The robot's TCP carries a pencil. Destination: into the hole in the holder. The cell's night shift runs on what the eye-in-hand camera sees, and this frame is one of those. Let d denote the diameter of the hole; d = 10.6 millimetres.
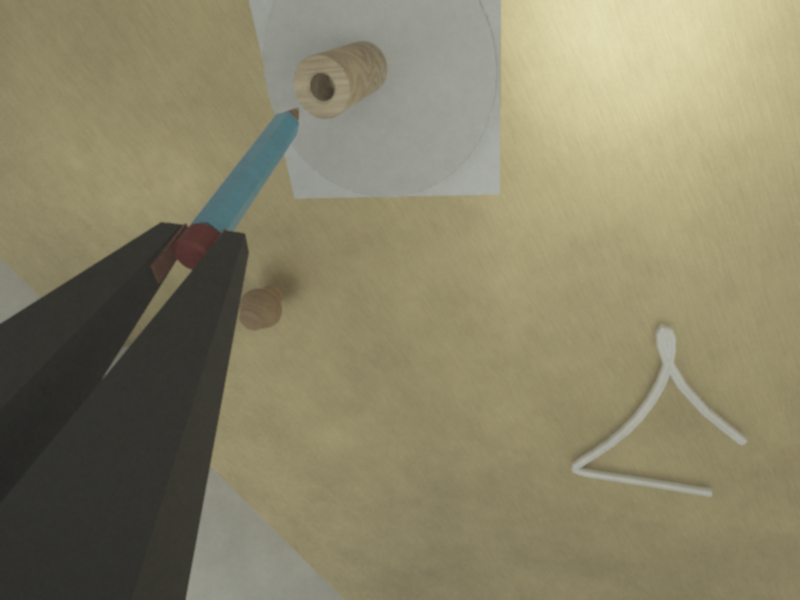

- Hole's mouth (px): (321, 87)
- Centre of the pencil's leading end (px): (298, 108)
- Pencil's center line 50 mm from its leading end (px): (250, 174)
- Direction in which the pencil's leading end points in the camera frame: [0.13, -0.69, 0.72]
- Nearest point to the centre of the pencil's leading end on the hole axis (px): (303, 95)
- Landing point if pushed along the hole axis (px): (315, 99)

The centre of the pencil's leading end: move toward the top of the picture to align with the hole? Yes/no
Yes

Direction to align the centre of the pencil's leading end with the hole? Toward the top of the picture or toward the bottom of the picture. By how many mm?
Up, 3.0 mm

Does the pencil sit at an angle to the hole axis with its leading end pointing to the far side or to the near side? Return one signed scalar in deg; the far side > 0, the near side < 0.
1

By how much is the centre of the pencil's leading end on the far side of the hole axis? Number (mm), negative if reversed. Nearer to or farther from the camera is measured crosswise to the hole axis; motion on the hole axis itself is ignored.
4.5

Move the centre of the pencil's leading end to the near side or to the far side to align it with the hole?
Near side

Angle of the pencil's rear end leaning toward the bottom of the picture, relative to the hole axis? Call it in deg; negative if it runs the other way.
12

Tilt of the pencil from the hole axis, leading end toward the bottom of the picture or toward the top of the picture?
Up
